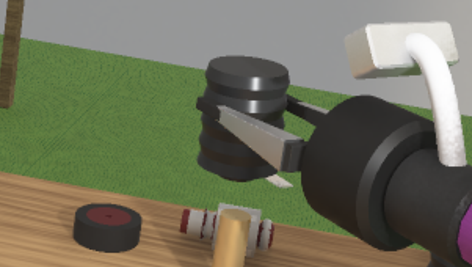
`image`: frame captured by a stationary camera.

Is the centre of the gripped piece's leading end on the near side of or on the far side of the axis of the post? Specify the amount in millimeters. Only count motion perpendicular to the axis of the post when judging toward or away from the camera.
Unclear from this view: somewhere between 6.0 mm to the near side and 7.0 mm to the far side. I'd look again from closer, or from another side.

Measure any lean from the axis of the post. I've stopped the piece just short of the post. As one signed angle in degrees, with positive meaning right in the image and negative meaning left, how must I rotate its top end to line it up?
2.8°

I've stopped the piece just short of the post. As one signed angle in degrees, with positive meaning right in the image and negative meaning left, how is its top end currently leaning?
-2.8°

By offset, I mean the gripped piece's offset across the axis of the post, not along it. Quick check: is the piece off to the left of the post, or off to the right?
It's off to the left.

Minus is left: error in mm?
-3.7 mm
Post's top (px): [235, 214]
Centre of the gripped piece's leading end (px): [237, 174]
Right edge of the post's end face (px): [251, 217]
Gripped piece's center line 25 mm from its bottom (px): [240, 140]
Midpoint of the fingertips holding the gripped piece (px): [242, 100]
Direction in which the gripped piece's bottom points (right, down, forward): [-0.10, 0.97, 0.24]
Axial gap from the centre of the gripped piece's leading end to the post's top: 27.2 mm
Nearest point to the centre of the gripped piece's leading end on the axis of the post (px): [241, 177]
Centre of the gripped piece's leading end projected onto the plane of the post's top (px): [231, 211]
